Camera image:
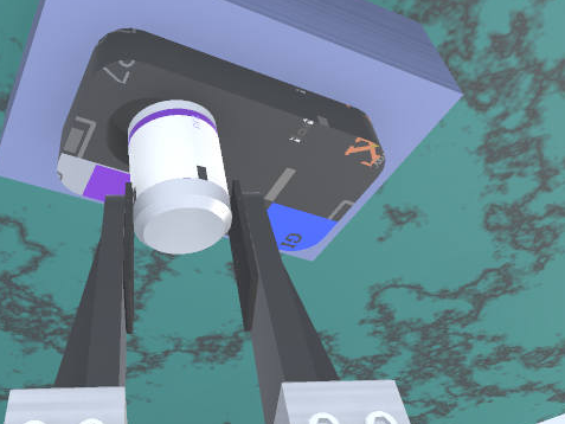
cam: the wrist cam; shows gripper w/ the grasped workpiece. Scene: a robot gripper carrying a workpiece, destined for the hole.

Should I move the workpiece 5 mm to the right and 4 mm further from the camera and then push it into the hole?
No. That move goes the wrong way. Swing the workpiece's tail end 3° to the left and 8° nearer to the camera, pivoting on its leading end. Move the workpiece 5 mm to the left and 4 mm further from the camera. Then slide it straight in.
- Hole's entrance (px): [151, 135]
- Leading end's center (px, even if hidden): [171, 126]
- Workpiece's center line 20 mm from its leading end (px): [178, 187]
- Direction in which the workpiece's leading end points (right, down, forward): [-0.08, -0.80, 0.59]
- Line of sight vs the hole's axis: 39°
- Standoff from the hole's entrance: 2 mm
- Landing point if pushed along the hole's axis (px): [171, 122]
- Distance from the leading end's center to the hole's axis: 7 mm
